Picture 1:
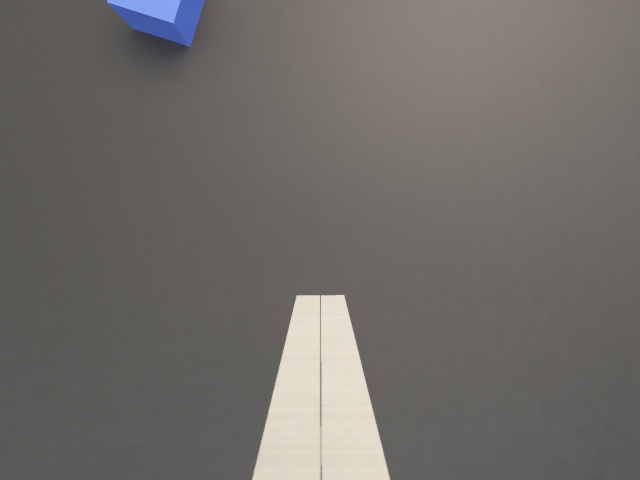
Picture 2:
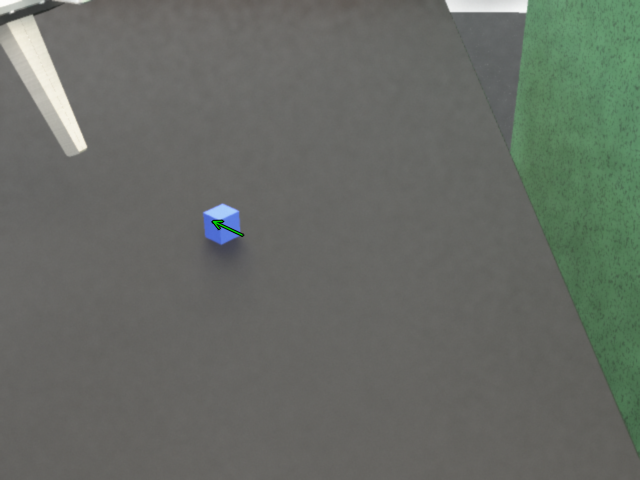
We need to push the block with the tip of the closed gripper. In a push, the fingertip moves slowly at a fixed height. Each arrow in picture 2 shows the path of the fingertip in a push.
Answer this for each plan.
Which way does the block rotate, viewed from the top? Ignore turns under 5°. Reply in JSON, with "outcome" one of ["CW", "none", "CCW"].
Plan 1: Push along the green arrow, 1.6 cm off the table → {"outcome": "CW"}
